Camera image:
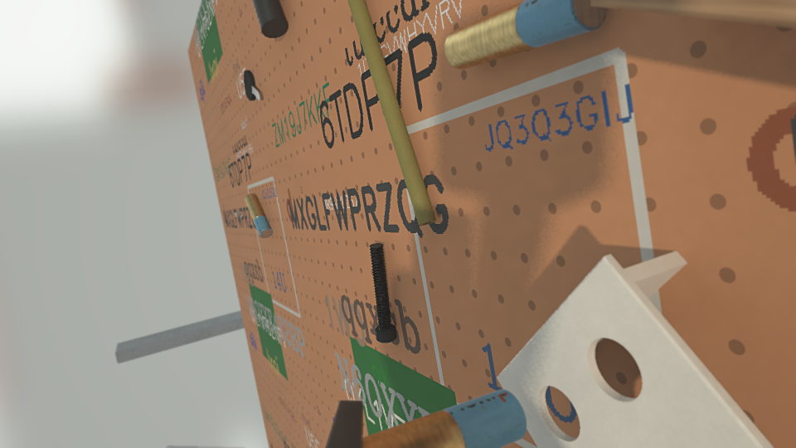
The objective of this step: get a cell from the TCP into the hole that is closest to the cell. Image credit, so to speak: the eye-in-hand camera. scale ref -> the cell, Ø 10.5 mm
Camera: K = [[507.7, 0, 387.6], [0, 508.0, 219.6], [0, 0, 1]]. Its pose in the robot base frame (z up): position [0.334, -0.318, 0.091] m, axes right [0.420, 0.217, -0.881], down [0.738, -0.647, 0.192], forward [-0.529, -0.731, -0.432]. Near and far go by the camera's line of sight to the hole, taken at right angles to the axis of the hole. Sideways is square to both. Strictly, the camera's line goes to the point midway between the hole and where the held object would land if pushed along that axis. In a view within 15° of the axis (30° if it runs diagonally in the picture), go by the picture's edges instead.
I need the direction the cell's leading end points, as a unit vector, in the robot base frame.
[0.04, -0.07, -1.00]

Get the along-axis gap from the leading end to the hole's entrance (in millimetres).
7.9

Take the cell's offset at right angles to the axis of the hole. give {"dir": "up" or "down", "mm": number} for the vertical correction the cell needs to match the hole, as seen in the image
{"dir": "down", "mm": 3.8}

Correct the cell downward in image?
Yes

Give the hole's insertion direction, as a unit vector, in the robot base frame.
[0.00, 0.00, -1.00]

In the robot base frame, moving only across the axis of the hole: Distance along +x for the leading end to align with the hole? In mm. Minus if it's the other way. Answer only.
4.4

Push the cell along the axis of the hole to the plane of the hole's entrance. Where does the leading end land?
[538, 400]

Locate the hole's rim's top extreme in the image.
[544, 386]

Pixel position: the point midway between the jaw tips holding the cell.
[352, 445]

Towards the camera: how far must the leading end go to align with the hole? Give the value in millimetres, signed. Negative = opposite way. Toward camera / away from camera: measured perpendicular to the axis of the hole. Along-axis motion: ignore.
4.4

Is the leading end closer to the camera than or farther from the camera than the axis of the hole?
Farther

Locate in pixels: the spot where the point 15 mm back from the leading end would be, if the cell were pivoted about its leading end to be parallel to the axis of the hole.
[452, 440]

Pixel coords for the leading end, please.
[510, 413]

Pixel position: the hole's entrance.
[558, 413]

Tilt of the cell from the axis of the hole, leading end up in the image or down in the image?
Down

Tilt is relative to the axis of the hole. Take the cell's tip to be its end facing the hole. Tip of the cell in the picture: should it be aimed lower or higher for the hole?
higher

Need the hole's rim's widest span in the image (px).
62

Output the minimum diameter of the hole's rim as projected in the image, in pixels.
32

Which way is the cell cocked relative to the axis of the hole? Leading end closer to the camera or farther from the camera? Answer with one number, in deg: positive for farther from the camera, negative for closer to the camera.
4

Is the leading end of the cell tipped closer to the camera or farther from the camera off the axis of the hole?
Farther

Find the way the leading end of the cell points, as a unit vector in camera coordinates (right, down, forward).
[0.88, -0.12, 0.46]
